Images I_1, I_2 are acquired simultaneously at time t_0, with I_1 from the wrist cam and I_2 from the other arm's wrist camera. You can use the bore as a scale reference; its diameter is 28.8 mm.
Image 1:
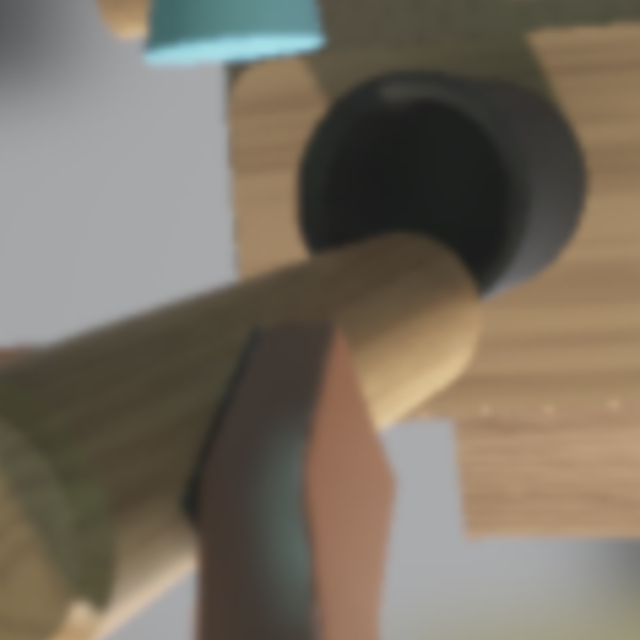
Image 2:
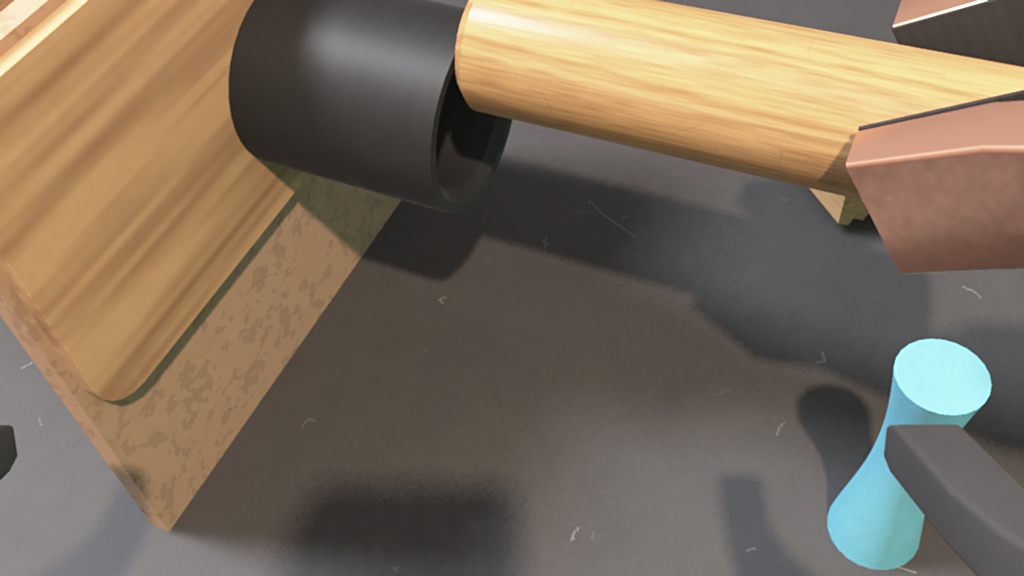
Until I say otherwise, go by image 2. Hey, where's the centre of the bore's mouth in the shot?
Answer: (477, 116)
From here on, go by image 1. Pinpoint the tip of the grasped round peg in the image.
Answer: (407, 312)
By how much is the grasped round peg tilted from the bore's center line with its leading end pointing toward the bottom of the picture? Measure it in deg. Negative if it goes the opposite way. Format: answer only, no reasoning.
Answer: -1
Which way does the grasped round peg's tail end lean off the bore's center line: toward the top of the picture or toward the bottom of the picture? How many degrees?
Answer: 1° down
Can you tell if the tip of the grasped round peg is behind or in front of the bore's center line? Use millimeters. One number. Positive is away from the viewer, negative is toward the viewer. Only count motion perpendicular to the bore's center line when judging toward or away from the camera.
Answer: 4
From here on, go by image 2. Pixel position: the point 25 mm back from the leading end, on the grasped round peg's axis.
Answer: (619, 69)
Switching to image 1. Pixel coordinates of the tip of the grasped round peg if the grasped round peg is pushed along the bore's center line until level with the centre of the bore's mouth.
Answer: (411, 310)
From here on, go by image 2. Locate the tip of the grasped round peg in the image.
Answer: (480, 41)
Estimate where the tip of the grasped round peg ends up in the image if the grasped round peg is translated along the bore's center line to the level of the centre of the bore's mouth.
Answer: (471, 38)
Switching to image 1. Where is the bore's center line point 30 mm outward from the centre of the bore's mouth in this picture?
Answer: (331, 208)
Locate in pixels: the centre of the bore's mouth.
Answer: (409, 196)
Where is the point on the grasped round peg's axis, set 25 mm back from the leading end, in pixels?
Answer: (345, 342)
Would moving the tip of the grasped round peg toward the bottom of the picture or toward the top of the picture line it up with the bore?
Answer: Up
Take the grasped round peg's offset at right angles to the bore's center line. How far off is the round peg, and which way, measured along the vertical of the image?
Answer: 16 mm toward the bottom
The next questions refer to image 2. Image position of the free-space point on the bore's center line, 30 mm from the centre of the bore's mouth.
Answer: (632, 155)
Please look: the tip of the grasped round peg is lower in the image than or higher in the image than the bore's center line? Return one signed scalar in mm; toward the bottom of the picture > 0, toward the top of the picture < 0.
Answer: -13
